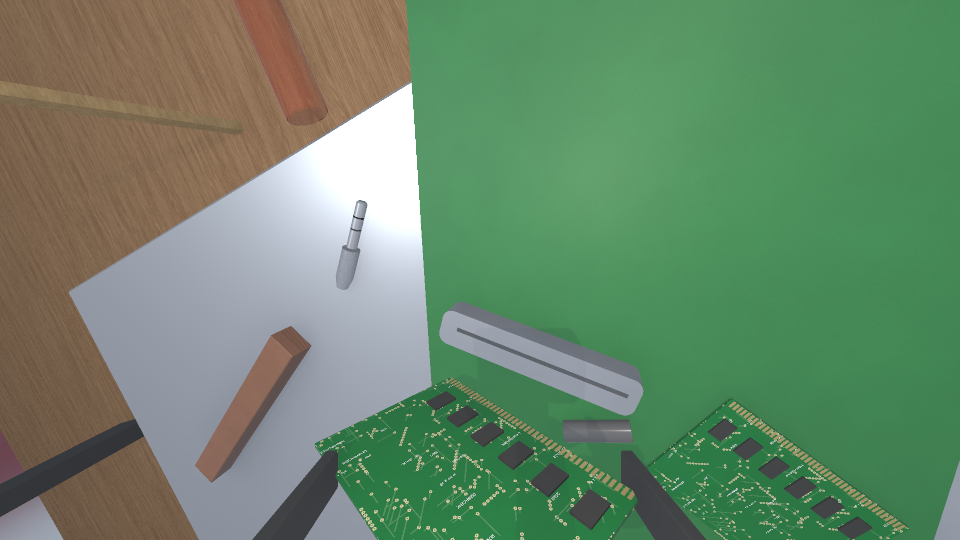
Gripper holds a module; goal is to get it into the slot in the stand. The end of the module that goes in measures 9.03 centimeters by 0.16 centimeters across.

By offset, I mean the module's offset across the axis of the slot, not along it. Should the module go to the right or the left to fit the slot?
It should go to the left.

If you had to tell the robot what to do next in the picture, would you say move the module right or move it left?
I'd say move it left.

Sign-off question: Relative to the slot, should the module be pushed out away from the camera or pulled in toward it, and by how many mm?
In toward the camera, 2 mm

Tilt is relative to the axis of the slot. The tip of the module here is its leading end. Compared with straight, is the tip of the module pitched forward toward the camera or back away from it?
The tip is pitched forward toward the camera.

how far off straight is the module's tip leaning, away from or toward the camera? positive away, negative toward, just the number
-9°

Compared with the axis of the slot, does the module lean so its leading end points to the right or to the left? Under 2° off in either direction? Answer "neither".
right

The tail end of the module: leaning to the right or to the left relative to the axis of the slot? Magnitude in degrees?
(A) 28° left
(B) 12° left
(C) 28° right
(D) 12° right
A

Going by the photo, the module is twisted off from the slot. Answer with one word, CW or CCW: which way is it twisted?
CCW

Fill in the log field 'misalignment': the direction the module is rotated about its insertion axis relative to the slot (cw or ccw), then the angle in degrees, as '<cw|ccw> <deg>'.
ccw 15

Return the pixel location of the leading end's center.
(524, 423)

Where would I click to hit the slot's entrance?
(537, 361)

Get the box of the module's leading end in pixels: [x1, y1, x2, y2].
[454, 378, 634, 494]

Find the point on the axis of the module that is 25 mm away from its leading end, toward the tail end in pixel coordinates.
(477, 458)

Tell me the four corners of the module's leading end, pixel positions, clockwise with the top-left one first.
(454, 378), (634, 490), (633, 494), (454, 381)

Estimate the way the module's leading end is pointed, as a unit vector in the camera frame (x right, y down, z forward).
[0.73, -0.18, 0.66]

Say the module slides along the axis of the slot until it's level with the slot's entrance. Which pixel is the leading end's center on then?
(541, 366)
